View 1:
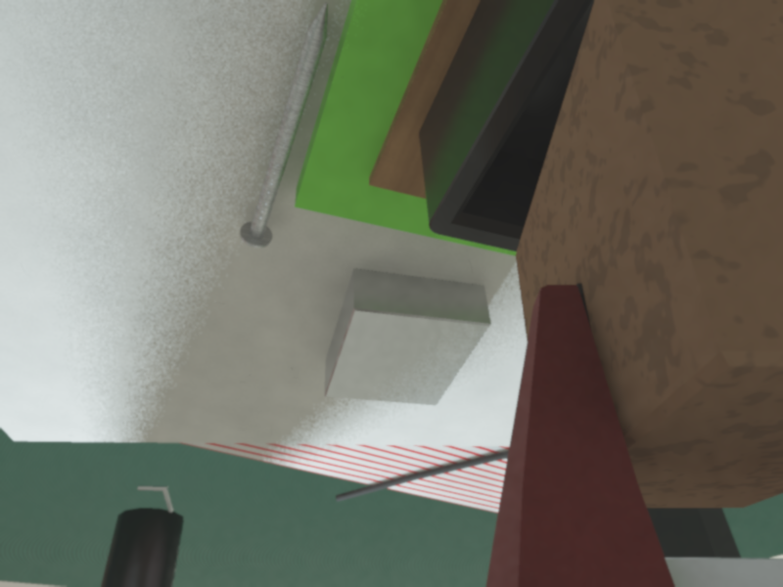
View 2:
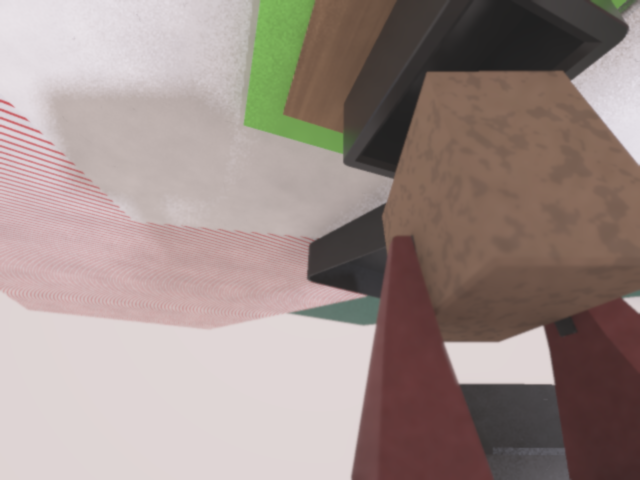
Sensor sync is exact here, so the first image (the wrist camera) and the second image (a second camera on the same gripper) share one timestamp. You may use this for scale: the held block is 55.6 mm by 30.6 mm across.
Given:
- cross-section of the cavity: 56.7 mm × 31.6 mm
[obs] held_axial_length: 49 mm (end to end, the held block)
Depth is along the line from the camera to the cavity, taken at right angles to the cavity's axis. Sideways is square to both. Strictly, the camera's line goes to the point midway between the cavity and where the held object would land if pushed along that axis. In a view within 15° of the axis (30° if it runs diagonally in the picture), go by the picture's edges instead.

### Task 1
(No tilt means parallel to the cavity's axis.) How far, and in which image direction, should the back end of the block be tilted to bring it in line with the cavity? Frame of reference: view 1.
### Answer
5.9° to the right
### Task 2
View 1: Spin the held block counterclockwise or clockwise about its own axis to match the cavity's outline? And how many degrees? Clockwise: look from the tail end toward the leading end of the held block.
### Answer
20.2 degrees clockwise
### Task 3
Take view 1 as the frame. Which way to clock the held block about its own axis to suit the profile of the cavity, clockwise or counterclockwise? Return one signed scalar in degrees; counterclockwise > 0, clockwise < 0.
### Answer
-20.2
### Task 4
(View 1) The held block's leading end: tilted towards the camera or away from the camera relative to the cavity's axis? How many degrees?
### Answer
4.2 degrees towards
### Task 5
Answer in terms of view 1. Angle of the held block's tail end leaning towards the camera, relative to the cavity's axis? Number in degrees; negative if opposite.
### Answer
-4.2
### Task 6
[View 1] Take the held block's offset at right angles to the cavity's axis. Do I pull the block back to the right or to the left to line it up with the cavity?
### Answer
left
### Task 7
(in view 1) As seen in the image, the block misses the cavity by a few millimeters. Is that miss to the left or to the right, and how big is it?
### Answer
To the right, 3 mm
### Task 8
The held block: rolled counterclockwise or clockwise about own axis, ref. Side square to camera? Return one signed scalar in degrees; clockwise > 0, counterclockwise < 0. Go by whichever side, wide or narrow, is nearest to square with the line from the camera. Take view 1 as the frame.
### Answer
+30.6
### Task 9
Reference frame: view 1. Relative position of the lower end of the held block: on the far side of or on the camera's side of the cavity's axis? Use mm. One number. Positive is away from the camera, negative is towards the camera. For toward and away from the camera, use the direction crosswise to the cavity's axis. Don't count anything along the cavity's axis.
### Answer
-5
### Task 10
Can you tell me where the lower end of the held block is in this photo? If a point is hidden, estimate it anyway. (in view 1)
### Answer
[642, 150]
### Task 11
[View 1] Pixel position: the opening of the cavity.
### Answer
[609, 130]
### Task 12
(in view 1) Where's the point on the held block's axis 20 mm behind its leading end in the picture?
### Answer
[674, 253]
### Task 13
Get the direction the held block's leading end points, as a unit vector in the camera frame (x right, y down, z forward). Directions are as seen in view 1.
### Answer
[0.00, -0.86, 0.52]
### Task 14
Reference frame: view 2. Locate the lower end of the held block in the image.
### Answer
[447, 161]
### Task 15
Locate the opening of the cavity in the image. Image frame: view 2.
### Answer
[448, 116]
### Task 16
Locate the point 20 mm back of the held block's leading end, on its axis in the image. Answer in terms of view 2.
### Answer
[463, 213]
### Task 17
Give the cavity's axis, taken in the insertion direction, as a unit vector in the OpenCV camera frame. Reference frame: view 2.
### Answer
[0.05, -0.91, 0.41]
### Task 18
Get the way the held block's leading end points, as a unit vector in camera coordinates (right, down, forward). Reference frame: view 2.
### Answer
[0.00, -0.86, 0.52]
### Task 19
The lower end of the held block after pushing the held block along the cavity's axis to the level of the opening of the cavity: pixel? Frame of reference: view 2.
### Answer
[441, 130]
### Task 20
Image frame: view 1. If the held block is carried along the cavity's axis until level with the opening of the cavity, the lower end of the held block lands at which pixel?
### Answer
[619, 101]
